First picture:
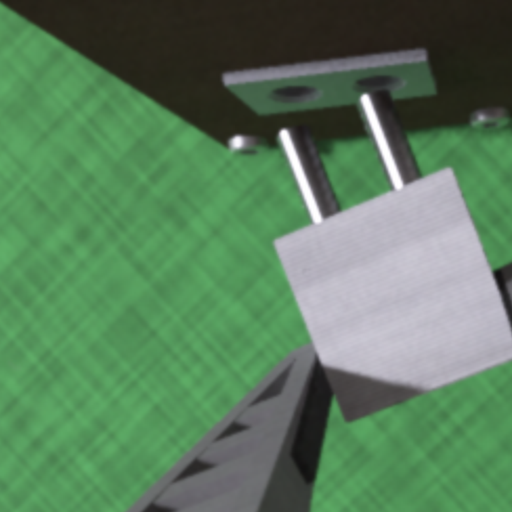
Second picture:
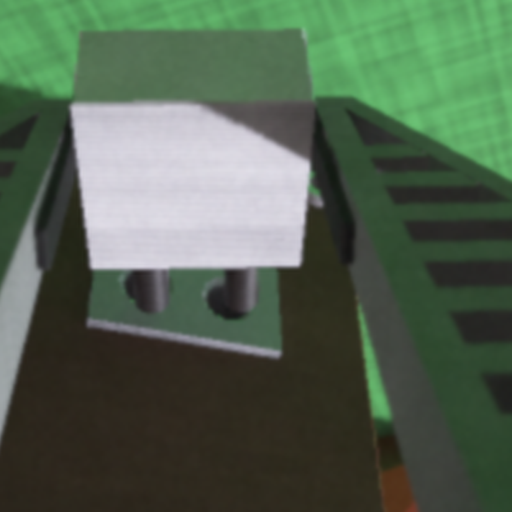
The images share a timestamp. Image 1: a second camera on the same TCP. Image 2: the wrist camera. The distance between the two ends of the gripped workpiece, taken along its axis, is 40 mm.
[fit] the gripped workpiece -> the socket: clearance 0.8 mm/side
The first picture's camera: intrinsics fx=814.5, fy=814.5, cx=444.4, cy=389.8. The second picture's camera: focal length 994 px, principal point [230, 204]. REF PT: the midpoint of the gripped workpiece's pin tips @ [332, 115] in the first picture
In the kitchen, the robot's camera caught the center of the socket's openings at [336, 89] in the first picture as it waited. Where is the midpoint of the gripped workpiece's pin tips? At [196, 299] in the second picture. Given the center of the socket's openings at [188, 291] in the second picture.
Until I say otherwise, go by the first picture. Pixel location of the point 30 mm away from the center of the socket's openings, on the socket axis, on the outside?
[357, 301]
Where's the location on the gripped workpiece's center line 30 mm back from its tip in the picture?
[413, 321]
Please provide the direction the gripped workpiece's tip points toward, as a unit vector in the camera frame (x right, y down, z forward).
[-0.36, -0.93, -0.05]
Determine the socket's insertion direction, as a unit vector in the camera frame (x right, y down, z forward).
[-0.09, -0.99, -0.07]
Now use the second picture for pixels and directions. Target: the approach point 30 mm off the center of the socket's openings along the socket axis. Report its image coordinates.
[253, 141]
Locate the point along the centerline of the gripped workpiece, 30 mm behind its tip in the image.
[194, 131]
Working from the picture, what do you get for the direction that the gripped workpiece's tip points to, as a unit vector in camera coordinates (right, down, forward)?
[-0.02, 0.70, 0.71]
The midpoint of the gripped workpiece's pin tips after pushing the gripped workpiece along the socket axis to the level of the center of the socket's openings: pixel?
[187, 320]
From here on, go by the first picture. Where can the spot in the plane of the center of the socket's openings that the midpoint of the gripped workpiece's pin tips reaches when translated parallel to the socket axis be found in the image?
[329, 78]
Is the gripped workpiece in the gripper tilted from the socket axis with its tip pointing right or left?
Left
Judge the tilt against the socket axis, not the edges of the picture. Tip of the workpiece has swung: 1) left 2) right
1
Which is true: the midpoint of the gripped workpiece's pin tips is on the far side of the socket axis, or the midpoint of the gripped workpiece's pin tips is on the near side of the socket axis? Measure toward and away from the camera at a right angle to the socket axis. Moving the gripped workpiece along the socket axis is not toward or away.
Near side
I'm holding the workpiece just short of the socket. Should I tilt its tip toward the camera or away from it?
Toward the camera.
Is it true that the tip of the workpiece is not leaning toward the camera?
Yes
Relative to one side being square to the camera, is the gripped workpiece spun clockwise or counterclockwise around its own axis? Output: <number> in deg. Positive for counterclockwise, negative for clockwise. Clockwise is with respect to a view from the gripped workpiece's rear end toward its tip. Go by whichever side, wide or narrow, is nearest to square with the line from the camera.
+7
